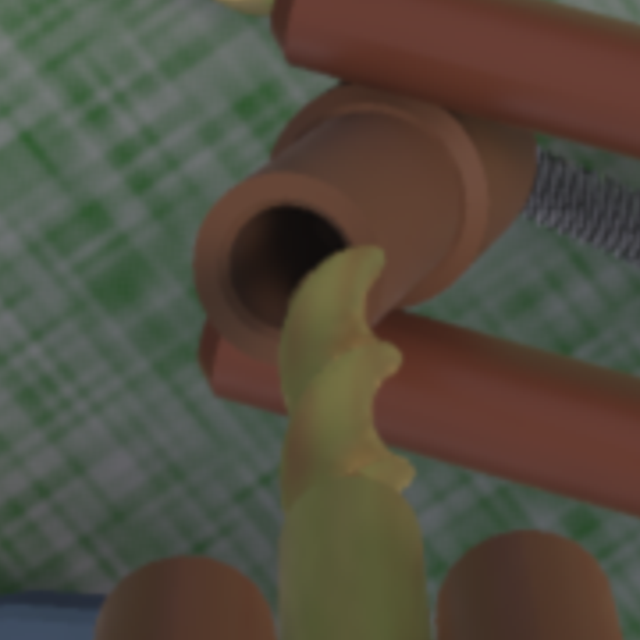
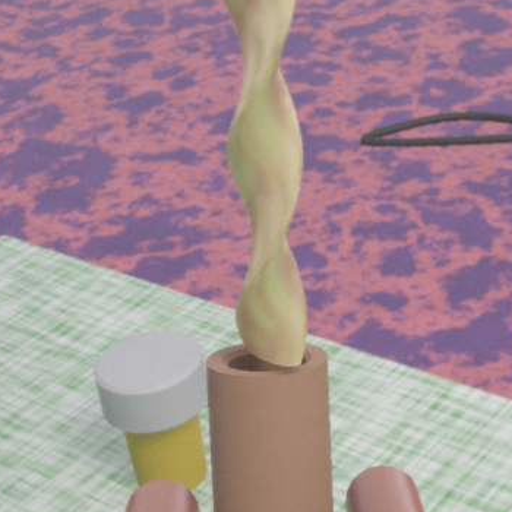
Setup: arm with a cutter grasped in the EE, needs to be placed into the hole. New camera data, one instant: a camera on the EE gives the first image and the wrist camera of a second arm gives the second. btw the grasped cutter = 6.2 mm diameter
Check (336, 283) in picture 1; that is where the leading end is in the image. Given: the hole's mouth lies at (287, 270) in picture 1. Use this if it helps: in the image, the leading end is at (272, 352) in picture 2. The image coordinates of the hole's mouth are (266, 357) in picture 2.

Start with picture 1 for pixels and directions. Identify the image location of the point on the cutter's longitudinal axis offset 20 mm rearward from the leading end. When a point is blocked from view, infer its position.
(343, 414)

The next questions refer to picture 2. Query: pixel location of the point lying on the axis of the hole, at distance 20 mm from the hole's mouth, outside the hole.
(256, 134)

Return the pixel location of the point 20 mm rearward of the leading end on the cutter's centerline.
(264, 143)

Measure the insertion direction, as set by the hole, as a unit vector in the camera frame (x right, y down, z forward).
[0.04, 0.99, 0.14]

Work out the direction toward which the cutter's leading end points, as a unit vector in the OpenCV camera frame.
[0.01, 0.90, 0.43]

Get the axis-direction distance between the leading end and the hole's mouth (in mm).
1.4

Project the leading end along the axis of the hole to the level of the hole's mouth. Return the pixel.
(273, 367)

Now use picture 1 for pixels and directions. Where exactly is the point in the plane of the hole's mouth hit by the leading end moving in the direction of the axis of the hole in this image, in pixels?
(343, 276)

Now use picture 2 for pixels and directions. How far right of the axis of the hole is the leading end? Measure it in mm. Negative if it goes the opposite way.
+0.5

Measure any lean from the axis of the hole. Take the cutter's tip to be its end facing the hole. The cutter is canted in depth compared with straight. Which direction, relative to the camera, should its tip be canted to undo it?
Toward the camera

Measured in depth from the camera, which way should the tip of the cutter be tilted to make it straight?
Toward the camera

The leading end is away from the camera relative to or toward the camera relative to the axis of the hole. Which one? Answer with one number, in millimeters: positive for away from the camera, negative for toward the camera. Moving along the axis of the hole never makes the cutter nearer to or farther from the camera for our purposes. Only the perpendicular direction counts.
-3.1

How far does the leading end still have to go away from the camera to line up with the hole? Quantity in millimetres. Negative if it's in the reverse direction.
+3.1
